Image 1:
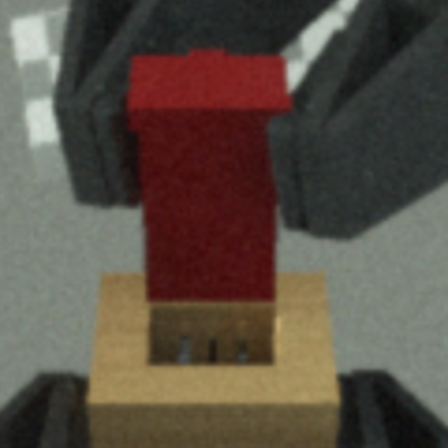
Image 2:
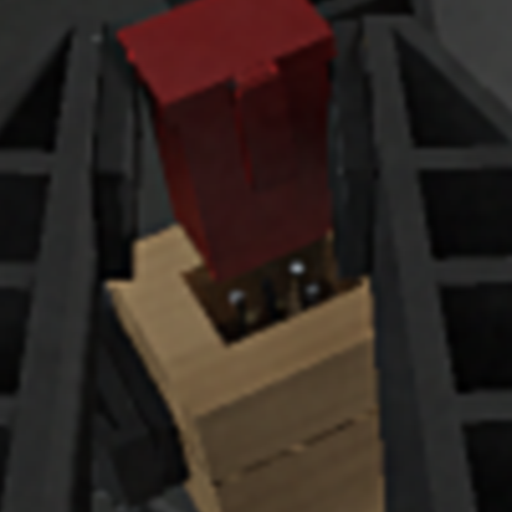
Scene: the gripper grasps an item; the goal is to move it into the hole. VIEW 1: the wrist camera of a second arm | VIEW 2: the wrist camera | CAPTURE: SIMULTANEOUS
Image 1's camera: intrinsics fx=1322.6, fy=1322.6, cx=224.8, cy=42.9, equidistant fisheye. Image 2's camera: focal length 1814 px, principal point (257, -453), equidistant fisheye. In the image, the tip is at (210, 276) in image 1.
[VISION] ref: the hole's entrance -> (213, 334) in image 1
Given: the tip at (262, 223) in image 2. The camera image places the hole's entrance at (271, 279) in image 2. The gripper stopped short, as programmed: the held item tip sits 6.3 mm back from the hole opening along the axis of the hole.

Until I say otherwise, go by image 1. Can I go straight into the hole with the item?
Yes. It's lined up and straight, so slide it straight in.
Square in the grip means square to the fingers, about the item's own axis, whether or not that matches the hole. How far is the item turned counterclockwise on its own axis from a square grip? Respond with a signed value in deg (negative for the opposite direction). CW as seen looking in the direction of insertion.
24
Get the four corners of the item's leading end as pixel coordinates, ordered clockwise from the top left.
(149, 249), (271, 249), (275, 304), (146, 305)
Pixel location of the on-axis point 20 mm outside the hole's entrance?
(212, 138)
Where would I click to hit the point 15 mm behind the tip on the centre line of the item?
(209, 123)
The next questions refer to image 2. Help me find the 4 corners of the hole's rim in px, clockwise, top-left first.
(179, 273), (314, 214), (365, 284), (225, 348)
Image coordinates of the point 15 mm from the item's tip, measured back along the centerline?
(231, 75)
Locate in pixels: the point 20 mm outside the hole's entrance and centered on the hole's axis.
(232, 90)
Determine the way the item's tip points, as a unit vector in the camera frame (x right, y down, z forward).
[0.14, 0.88, 0.45]
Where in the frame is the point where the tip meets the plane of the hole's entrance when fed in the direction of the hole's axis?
(273, 279)
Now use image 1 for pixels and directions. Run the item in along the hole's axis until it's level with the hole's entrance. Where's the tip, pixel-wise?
(210, 334)
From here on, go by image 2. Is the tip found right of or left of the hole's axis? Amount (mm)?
0 mm
